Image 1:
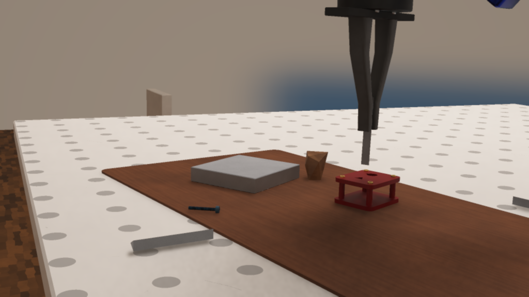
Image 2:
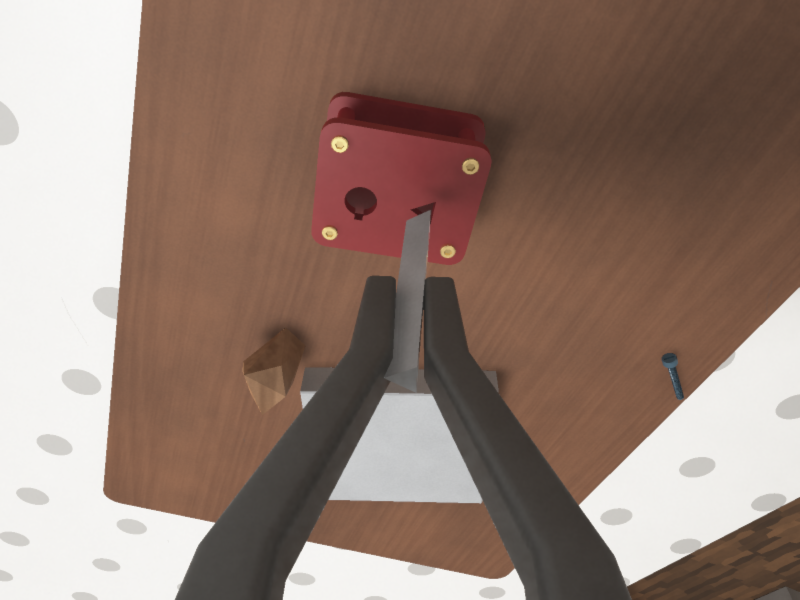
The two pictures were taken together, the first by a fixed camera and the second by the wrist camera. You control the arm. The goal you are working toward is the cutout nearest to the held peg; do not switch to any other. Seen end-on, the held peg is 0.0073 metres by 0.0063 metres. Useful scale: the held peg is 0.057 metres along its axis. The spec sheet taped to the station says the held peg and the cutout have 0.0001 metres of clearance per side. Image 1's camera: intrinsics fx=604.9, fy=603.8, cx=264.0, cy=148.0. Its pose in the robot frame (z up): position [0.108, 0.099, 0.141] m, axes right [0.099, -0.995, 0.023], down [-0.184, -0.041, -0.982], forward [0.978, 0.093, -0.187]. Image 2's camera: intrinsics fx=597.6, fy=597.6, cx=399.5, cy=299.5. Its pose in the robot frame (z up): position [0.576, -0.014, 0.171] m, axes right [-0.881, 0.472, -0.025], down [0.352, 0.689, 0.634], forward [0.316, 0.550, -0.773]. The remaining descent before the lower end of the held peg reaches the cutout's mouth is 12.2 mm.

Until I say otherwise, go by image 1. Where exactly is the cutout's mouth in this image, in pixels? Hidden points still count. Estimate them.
(359, 178)
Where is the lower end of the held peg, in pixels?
(366, 164)
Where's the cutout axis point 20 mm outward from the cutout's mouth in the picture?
(361, 155)
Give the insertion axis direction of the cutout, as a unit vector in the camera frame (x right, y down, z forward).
[-0.02, 0.98, 0.19]
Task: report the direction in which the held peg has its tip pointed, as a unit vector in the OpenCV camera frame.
[-0.05, 0.99, 0.13]
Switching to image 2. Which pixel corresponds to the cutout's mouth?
(425, 212)
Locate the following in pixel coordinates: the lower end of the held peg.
(422, 221)
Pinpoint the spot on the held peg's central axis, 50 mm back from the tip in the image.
(408, 354)
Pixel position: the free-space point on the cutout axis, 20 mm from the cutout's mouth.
(426, 252)
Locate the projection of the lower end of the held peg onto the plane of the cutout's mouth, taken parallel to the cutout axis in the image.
(422, 198)
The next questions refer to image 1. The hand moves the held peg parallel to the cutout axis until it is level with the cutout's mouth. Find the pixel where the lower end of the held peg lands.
(365, 178)
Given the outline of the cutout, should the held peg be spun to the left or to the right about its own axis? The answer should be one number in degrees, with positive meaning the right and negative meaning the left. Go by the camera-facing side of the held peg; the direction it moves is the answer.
-9
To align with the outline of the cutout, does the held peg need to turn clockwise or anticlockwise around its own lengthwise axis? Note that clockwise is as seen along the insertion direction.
Clockwise
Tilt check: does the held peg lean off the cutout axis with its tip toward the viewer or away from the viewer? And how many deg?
Toward, 3°
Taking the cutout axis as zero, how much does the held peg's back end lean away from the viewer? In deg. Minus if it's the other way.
+3
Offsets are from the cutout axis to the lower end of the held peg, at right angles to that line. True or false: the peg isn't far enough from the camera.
True
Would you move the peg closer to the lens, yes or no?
No
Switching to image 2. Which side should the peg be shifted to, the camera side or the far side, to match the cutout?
The far side, 4.5 mm.
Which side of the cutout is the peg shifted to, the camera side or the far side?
The camera side, 4.5 mm.
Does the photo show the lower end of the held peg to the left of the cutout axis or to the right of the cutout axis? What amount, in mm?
Left, 1.0 mm
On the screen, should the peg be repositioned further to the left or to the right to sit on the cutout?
It should be repositioned further to the right.
